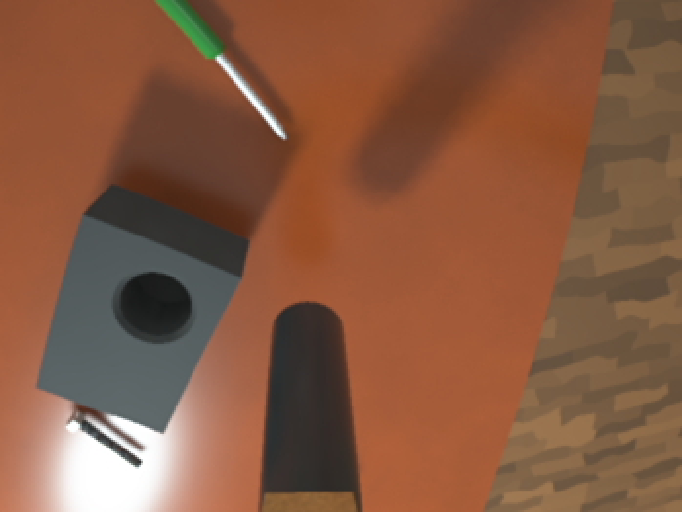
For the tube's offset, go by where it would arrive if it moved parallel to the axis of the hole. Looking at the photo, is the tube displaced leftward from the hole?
No

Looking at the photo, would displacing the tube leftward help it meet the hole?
Yes

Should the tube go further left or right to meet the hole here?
left
